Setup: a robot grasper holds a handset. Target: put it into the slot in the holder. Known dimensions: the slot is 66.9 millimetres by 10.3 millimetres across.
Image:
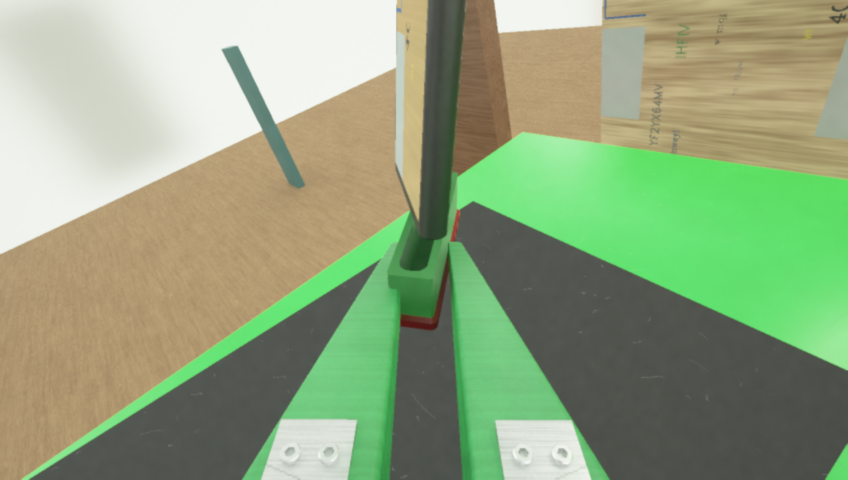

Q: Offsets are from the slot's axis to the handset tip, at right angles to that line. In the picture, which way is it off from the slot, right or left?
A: left
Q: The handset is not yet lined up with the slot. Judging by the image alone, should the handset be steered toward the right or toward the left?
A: Toward the right
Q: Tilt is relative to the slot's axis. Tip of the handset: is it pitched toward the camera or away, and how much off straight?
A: Toward, 8°
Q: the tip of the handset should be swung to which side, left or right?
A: right
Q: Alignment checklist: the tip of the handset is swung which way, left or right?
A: left
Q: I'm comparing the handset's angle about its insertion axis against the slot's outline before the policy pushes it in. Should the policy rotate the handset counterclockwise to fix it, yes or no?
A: No.
